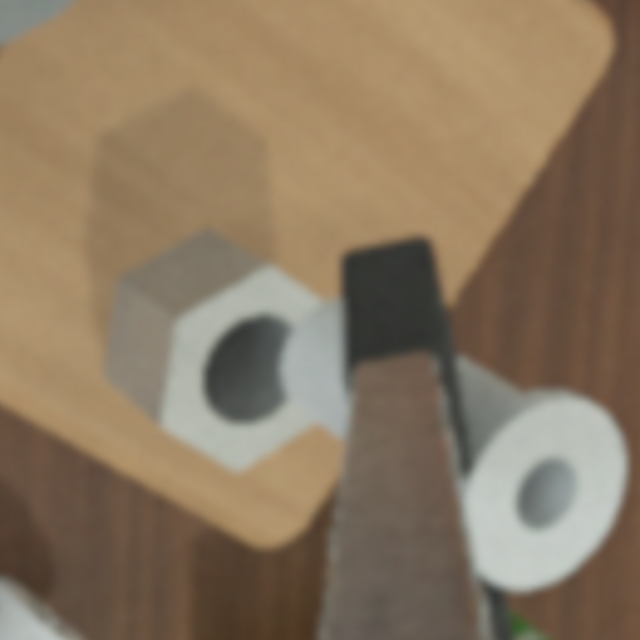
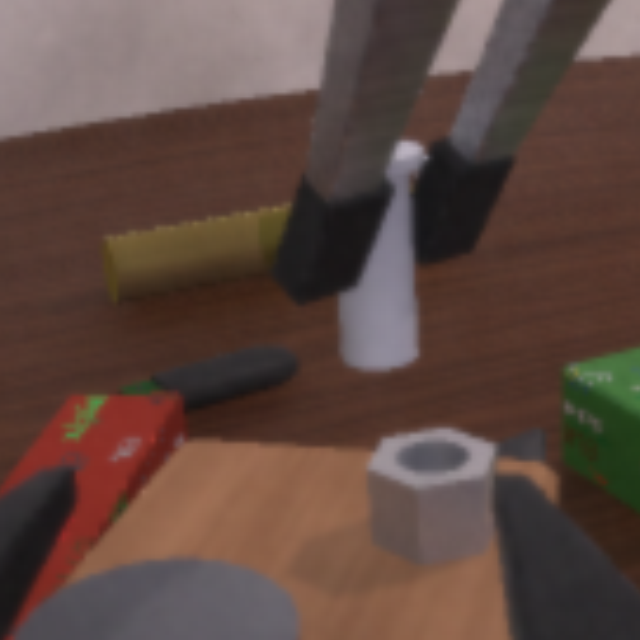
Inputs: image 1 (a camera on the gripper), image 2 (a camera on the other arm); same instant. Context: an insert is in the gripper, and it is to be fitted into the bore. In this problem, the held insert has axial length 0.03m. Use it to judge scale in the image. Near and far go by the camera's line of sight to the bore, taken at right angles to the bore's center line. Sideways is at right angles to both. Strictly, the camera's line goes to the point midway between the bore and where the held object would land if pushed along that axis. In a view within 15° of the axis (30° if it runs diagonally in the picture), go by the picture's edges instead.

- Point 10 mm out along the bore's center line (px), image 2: [430, 398]
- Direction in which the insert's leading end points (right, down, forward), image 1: [-0.55, -0.20, 0.81]
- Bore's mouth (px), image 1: [254, 369]

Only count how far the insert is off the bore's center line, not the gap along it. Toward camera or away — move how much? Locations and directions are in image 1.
7.8 mm away from the camera.
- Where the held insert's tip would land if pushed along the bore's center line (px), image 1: [230, 287]
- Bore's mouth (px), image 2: [432, 456]
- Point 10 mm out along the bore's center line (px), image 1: [304, 406]
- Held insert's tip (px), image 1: [336, 356]
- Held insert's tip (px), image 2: [380, 355]
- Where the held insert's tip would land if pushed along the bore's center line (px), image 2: [387, 476]
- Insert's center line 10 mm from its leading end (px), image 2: [376, 290]
